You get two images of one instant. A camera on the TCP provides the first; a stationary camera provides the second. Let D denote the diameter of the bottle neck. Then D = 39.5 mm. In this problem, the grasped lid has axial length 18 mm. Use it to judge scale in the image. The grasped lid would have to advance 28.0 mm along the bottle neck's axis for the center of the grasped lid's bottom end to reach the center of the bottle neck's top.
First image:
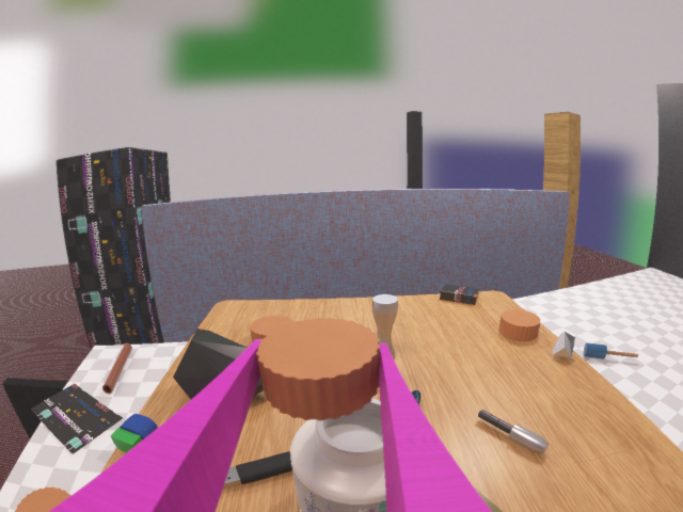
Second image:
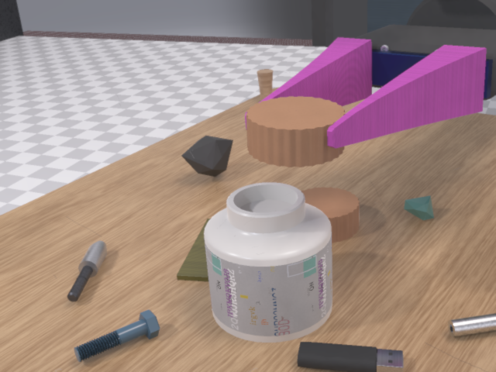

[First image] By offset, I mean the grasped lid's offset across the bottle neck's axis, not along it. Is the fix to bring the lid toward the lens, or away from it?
Away from the lens, 6.1 mm.
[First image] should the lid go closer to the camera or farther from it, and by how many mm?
farther from the camera, 6.1 mm
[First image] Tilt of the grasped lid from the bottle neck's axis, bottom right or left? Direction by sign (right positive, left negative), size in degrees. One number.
2
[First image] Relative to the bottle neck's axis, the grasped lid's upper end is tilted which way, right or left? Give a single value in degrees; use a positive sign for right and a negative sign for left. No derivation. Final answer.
-2
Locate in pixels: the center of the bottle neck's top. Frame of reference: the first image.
(358, 422)
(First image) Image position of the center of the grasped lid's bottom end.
(321, 382)
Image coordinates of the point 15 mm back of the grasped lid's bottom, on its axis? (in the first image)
(318, 350)
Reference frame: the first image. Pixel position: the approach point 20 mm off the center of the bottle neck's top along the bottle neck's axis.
(359, 388)
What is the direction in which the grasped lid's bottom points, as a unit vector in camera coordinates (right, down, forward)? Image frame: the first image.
[0.05, 0.96, 0.26]
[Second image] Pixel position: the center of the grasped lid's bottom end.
(295, 147)
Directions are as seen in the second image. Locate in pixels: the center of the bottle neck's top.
(265, 198)
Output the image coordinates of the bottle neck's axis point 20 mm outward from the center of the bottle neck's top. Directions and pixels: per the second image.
(263, 161)
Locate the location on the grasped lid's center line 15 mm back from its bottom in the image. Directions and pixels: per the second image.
(295, 117)
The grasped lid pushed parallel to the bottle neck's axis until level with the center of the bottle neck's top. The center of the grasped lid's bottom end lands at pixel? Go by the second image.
(297, 200)
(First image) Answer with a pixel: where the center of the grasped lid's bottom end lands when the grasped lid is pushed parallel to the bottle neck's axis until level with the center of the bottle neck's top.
(324, 432)
